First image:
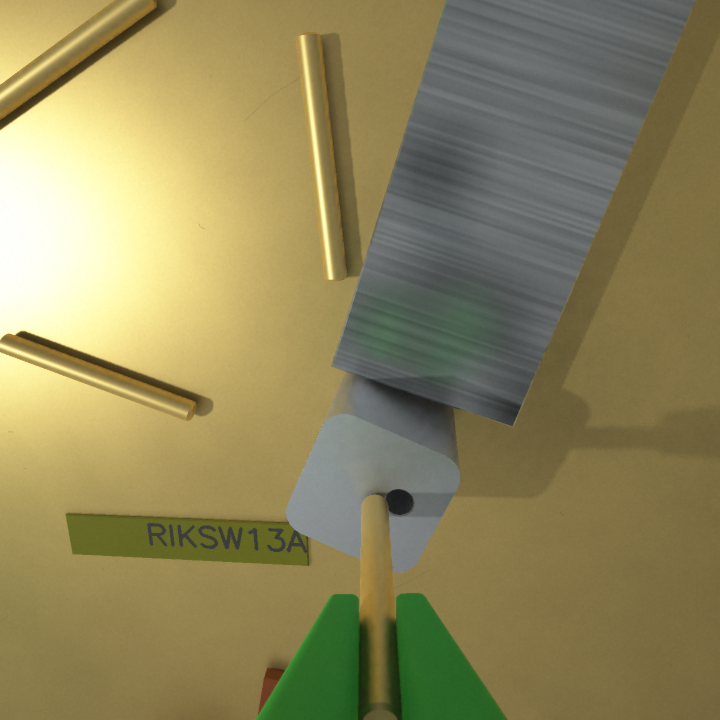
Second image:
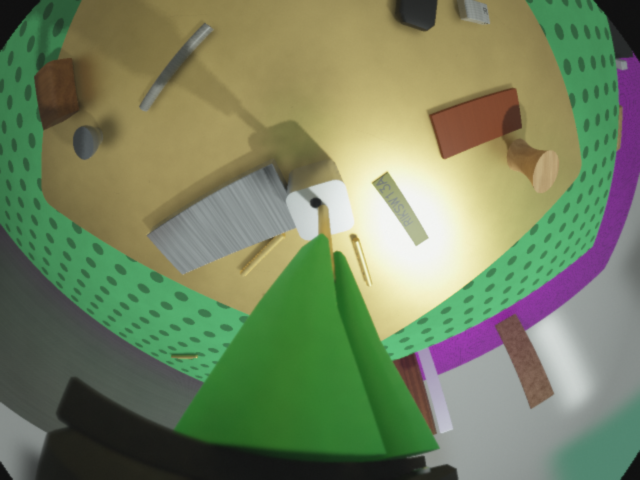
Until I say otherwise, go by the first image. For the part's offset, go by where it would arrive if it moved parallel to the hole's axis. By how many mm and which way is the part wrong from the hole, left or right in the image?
5.9 mm left
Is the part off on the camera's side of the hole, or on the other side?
the other side
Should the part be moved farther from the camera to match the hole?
No
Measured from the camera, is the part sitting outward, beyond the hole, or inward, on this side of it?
Outward
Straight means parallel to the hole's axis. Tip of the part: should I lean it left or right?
Right.
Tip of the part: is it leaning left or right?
Left.
